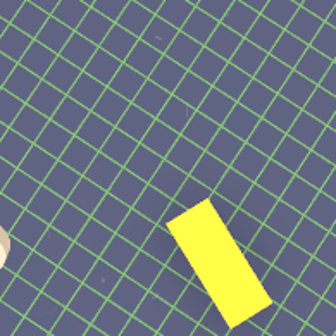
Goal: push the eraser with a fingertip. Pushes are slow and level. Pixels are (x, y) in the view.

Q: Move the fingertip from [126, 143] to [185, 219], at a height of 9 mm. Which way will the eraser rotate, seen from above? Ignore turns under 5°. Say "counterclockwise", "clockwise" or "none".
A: none
